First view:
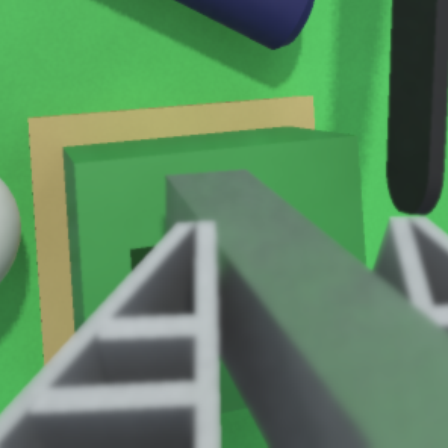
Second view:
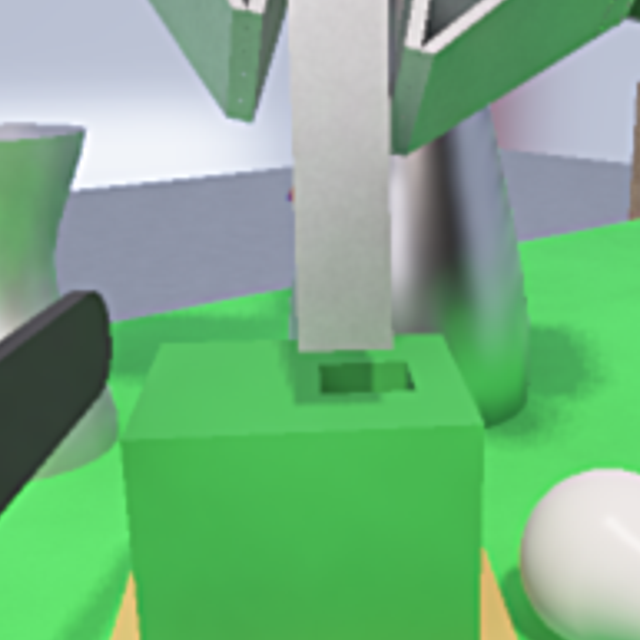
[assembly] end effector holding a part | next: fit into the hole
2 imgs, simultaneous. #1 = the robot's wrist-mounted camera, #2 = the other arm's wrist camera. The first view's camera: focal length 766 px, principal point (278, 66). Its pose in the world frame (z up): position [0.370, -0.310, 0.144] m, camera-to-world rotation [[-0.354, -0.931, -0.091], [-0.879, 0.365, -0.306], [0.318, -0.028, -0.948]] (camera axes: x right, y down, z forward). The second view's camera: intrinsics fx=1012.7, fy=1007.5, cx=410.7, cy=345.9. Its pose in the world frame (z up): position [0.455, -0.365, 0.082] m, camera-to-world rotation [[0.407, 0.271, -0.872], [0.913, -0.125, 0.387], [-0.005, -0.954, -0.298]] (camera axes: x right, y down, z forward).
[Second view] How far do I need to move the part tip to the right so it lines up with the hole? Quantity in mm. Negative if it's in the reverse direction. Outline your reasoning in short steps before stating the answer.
Tip at (345, 342), hole at (365, 377)
Gap along the axis ≈ 8.4 mm
Pushed straight in, it lands at (346, 408)
Its miss has a component of 19.4 px to the left
Scale that way ≈ 7.89 px/mm
Offset = 19.4 / 7.89 = 2.5 mm
So: 2.5
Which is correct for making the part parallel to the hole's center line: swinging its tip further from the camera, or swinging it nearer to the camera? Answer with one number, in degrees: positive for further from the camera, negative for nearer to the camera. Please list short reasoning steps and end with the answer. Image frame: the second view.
If it were straight, the part would be seen about 73° from end-on
It's seen about 80° from end-on
Its rear end leans 80 - 73 = 7° further from the camera, so its tip points nearer to the camera
So: 7
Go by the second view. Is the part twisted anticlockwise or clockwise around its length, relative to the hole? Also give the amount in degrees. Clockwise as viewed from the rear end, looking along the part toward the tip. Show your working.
Across its tip, its midline runs from (300, 343) to (389, 341)
Matched to the hole, that would run from (300, 343) to (389, 340)
So it's rolled about 2° clockwise
So: Clockwise, 2 degrees
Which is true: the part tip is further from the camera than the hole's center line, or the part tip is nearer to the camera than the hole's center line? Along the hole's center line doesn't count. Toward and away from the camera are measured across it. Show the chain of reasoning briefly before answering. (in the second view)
The second view: tip at (345, 342), hole at (365, 377)
The first view: tip at (206, 212), hole at (177, 287)
Let g be the gap along the axis, d the offset away from the second view's camera, and s the offset to the right in the second view
s ≈ -2.5 mm
In the second view it looks 4.2 mm out along the axis: 0.95 g + 0.33 d = 4.2
In the first view it looks -4.8 mm out along the axis: 0.31 g + 0.77 d - 0.56 s = -4.8
Solving: g = 8.4 mm, d = -11.4 mm
So: Nearer
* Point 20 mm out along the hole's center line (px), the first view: (210, 329)
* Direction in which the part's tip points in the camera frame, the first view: [-0.32, -0.10, 0.94]
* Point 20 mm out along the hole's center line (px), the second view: (362, 228)
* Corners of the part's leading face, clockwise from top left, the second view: (301, 335), (387, 333), (392, 349), (298, 351)
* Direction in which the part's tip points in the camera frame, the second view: [0.01, 0.98, 0.18]
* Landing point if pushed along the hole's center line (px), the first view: (192, 203)
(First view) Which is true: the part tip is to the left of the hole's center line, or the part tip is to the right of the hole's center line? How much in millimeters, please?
Right, 2.2 mm
